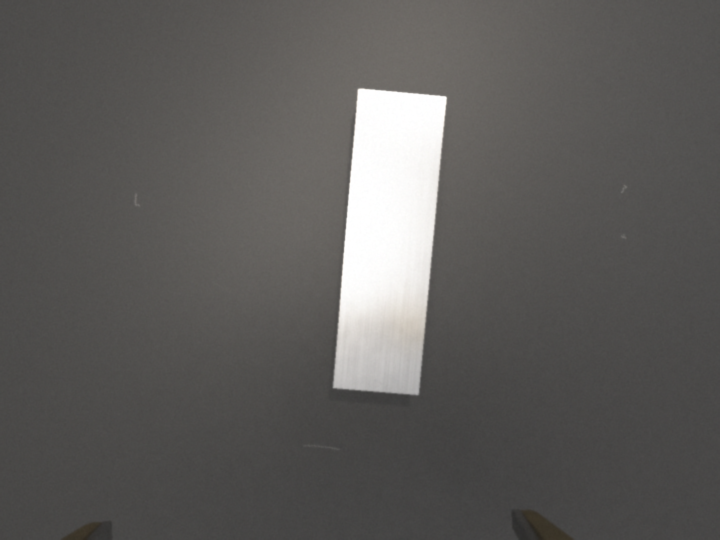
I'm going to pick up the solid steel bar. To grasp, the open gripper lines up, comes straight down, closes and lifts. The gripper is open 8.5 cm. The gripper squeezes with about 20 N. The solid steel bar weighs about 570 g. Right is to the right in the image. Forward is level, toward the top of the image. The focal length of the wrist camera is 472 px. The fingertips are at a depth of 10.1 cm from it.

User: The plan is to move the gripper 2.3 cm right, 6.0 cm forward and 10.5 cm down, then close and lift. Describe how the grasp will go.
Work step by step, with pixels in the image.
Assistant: Open fingertips: [287, 249] and [484, 245]
Their height above the table: 0.4 cm
Way in: clear.
The fingers overlap it by 1.3 cm from their tips.
Width at the pads: 3.5 cm
Once gripped, the pads press on it about 5° from head-on.
Weight: about 570 g
Center of mass: [387, 244], 0.1 cm horizontally from the middle of where it's gripped
The pads can hold that.
Answer: It's held firmly, and lifts cleanly.

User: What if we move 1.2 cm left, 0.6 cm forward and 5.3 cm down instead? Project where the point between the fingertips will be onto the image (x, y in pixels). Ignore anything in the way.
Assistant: [289, 412]
